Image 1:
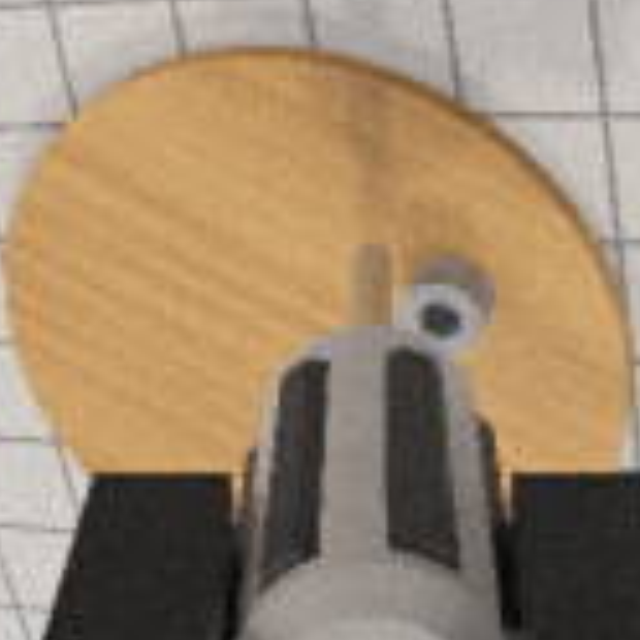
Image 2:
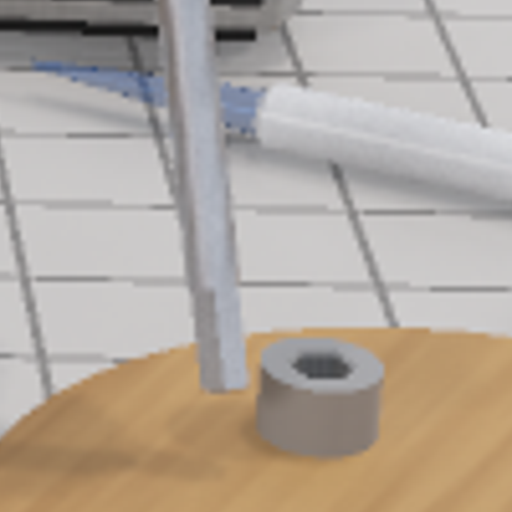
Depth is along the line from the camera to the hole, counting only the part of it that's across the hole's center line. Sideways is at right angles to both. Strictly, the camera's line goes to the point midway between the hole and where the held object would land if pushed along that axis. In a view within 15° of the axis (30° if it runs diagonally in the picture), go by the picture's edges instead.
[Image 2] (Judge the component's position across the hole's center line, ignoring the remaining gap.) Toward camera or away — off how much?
9 mm toward the camera.
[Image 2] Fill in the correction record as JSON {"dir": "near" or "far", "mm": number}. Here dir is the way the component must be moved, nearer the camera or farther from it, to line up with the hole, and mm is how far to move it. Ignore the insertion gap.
{"dir": "far", "mm": 9}
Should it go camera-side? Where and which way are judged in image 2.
No.
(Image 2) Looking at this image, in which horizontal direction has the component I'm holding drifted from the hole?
To the left.
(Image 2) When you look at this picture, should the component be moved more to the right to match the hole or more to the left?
right
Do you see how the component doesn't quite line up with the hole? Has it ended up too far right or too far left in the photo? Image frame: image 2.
It's ended up too far left.
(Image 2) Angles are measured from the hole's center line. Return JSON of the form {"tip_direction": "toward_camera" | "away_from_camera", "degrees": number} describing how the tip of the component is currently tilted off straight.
{"tip_direction": "toward_camera", "degrees": 17}
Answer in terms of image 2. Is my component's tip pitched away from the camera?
No.
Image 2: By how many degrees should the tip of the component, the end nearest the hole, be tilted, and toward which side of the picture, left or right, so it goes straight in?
10° to the left
